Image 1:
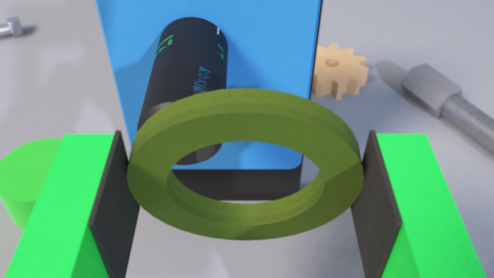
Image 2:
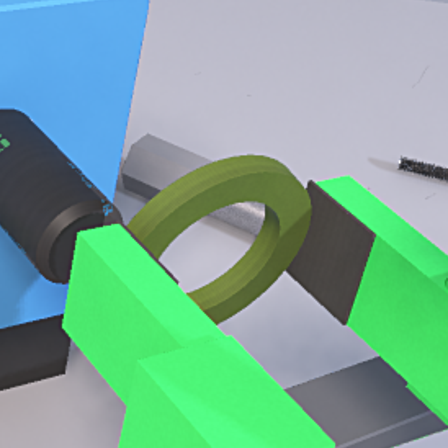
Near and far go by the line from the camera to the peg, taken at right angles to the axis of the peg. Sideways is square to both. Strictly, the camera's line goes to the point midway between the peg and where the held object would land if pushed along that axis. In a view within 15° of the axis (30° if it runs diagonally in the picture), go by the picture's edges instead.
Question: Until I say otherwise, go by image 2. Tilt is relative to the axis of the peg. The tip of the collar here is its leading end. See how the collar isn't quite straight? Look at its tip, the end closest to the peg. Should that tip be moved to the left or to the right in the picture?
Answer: Left
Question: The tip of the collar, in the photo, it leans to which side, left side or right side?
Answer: right
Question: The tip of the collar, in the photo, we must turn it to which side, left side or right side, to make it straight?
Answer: left
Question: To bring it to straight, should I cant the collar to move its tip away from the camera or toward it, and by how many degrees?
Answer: Tip away from the camera, 6.0°
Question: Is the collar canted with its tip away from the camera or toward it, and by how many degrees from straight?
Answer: Tip toward the camera, 6.0°
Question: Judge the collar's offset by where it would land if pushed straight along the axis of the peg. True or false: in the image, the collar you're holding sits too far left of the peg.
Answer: False
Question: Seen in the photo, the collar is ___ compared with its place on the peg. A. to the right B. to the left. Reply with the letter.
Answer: A
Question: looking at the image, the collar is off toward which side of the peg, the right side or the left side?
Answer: the right side
